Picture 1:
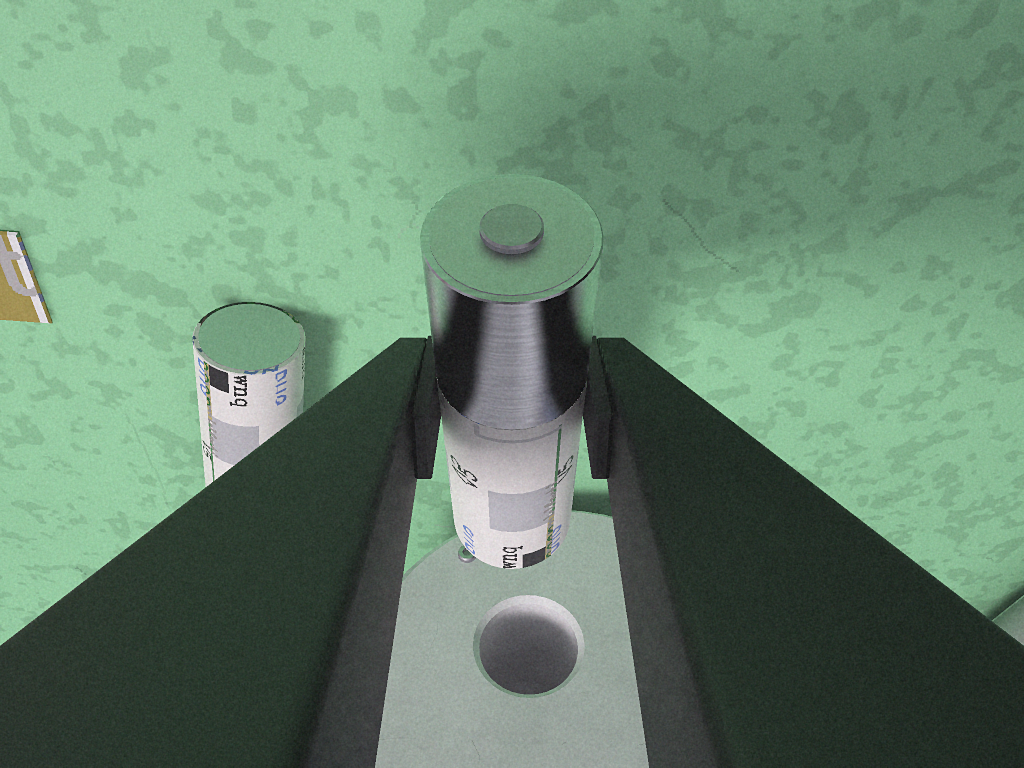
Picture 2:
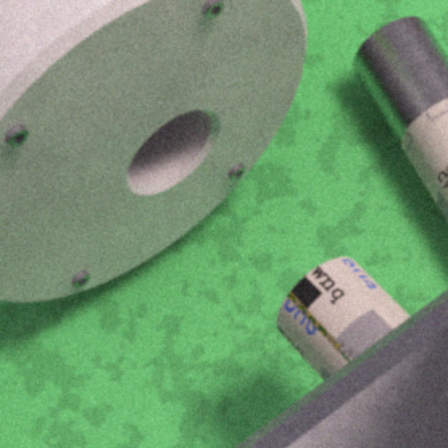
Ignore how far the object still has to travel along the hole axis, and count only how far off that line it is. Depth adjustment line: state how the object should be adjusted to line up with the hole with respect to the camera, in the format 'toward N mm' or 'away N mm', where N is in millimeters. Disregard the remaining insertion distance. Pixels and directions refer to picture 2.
toward 2.4 mm
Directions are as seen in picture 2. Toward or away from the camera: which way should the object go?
Toward the camera
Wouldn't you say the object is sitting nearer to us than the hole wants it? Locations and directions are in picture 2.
No
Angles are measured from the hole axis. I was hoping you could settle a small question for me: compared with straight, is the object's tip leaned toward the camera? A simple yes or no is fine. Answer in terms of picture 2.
No
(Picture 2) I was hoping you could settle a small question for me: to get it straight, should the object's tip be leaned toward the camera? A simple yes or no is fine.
Yes
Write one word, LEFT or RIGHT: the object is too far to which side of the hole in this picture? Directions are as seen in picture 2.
RIGHT
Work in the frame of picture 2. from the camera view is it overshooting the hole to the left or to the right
to the right
